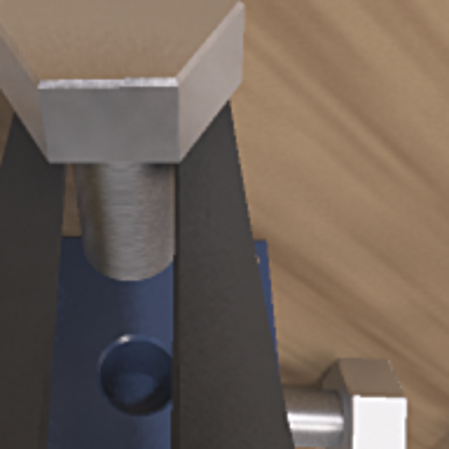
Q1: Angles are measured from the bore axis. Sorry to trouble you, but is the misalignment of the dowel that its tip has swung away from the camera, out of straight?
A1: No

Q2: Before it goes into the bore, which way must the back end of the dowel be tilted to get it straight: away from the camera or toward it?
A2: The back end must be tilted 7.7° toward the camera.

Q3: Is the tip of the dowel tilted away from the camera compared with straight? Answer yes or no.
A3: no

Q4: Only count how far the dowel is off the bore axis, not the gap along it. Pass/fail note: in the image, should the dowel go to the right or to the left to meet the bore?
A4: To the right

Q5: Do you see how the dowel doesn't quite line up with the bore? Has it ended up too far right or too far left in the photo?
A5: It's ended up too far left.

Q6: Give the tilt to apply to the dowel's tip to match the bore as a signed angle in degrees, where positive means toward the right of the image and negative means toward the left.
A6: -5.1°

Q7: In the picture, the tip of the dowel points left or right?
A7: right
